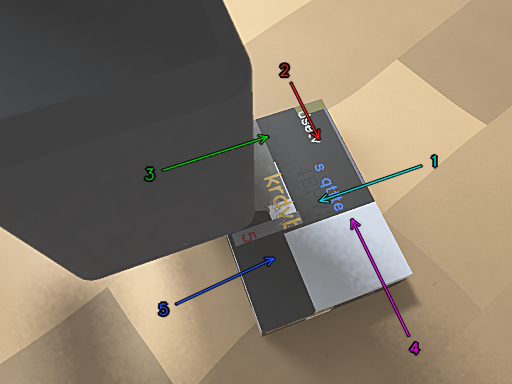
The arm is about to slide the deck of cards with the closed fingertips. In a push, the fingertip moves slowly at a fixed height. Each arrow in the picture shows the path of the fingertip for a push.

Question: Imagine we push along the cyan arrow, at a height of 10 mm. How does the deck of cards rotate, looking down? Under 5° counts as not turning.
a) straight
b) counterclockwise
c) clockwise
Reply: a
